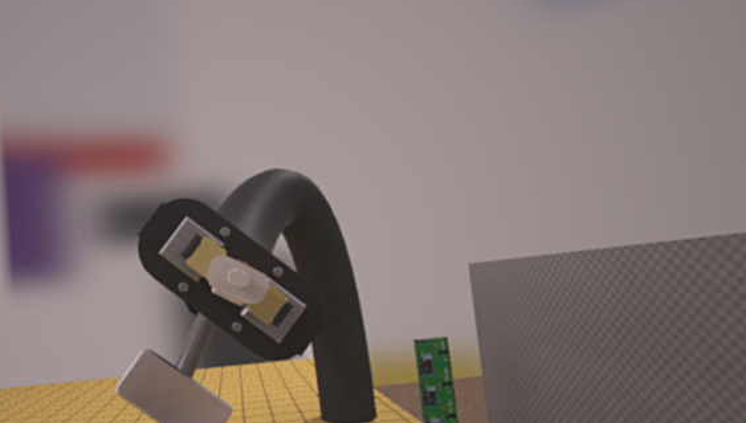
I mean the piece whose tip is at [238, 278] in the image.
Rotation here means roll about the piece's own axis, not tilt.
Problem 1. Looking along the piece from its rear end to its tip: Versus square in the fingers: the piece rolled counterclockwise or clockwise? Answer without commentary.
Clockwise
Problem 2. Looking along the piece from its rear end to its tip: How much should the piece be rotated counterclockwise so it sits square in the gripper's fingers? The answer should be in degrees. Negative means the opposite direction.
11
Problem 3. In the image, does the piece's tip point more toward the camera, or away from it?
Toward
